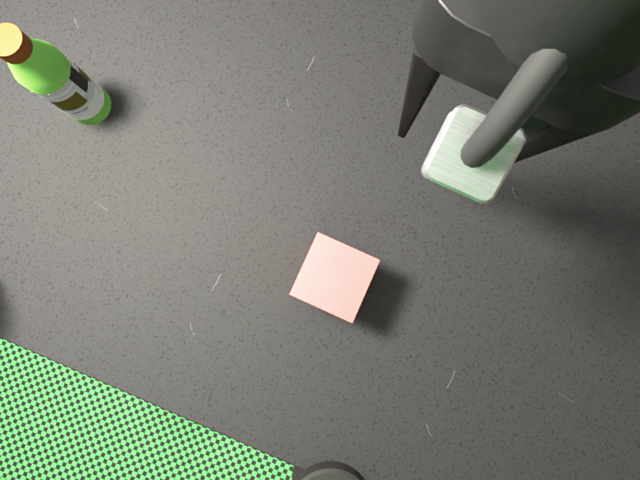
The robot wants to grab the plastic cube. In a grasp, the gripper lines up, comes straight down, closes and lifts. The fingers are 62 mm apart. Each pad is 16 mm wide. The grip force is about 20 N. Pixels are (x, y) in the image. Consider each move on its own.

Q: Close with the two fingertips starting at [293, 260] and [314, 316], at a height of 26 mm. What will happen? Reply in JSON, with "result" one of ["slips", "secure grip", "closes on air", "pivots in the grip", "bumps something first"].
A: {"result": "slips"}

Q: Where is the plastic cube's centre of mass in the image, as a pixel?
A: [333, 277]

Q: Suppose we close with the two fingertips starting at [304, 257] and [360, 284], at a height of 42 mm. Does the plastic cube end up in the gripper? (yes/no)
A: no
